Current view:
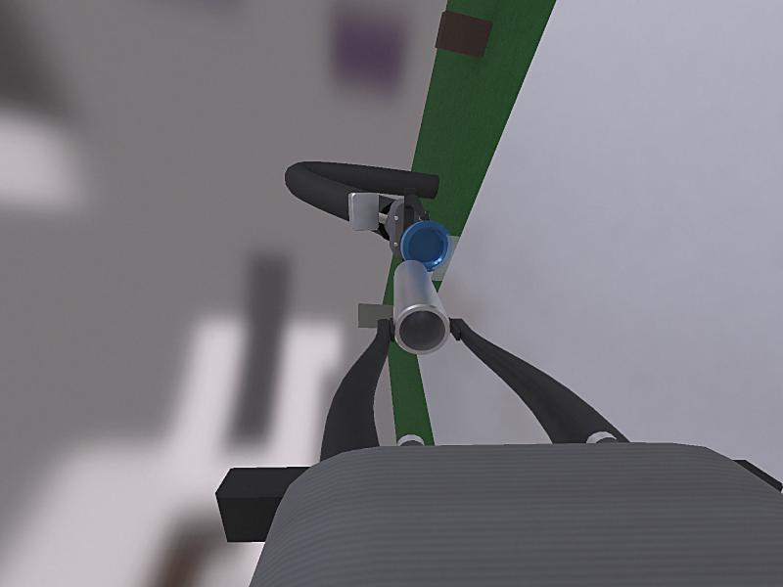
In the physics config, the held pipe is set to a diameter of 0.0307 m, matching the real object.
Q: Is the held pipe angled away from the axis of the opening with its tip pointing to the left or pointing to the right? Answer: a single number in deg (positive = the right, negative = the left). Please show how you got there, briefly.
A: Tip at (410, 276)
50 mm back along its center line: (414, 295)
If it were straight, that would be at (423, 289)
The difference has a component of 8.0 px to the left
At about 1.35 px/mm, that's 8.0 / 1.35 = 5.9 mm
Its tail end leans asin(5.9 / 50) = 7° that way, so its tip points to the right
Final answer: 7
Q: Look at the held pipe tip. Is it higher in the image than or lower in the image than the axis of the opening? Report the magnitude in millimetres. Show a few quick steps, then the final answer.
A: Tip at (410, 276), opening at (427, 247)
Gap along the axis ≈ 2.9 mm
Pushed straight in, it lands at (410, 275)
Its miss has a component of 28.6 px toward the bottom of the picture
Scale that way ≈ 1.09 px/mm
Offset = 28.6 / 1.09 = 26.2 mm
Final answer: Lower, 26.2 mm
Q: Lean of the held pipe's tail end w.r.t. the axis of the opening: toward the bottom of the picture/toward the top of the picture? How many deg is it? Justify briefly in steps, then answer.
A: Tip at (410, 276)
50 mm back along its center line: (414, 295)
If it were straight, that would be at (423, 289)
The difference has a component of 6.0 px toward the bottom of the picture
At about 1.33 px/mm, that's 6.0 / 1.33 = 4.5 mm
Its tail end leans asin(4.5 / 50) = 5° that way, so its tip points toward the top of the picture
Final answer: Down, 5°
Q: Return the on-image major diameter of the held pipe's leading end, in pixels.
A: 34 px
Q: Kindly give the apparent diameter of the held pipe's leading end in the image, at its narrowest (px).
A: 32 px
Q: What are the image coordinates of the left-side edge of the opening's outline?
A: (410, 247)
